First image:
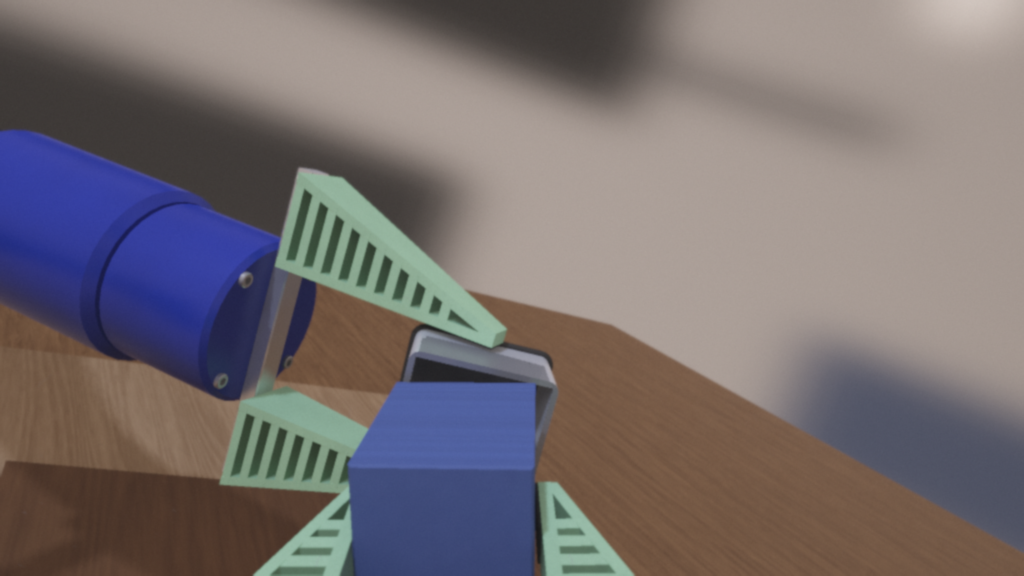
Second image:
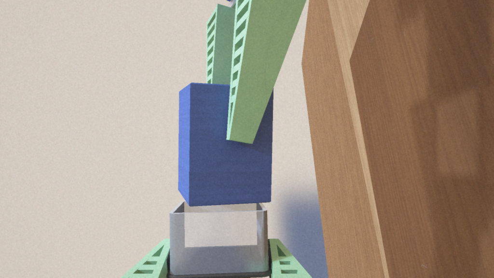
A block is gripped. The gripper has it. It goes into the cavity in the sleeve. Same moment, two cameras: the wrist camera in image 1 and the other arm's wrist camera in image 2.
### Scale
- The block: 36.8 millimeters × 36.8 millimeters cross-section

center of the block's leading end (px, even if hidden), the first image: [467, 446]
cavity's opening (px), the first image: [468, 437]
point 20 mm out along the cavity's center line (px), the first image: [467, 468]
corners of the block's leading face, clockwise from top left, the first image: [399, 383], [533, 384], [533, 508], [404, 506]
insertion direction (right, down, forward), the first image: [-0.05, -0.19, 0.98]
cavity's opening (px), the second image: [219, 205]
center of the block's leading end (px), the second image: [221, 196]
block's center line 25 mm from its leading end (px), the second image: [222, 144]
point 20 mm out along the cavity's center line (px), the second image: [218, 163]
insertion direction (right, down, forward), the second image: [0.02, 1.00, -0.04]
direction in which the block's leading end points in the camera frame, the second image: [-0.02, 1.00, 0.05]
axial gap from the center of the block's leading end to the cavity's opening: 4 mm
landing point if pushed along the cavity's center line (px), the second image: [221, 205]
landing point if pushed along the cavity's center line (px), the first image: [467, 440]

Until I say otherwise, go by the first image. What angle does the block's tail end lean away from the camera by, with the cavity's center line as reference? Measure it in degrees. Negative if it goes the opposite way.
+1

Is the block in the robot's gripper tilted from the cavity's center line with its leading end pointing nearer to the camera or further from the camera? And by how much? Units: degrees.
nearer, 1°

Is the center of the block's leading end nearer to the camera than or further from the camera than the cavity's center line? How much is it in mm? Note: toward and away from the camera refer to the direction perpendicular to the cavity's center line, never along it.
further, 1 mm

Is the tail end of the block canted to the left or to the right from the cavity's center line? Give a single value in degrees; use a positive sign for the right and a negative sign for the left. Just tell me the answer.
-5

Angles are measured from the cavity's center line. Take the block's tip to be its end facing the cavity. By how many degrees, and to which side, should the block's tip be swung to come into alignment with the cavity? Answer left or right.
5 degrees, left

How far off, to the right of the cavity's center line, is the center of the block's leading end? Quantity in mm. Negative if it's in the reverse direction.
0

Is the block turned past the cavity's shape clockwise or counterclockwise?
counterclockwise

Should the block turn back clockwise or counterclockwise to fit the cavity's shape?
clockwise
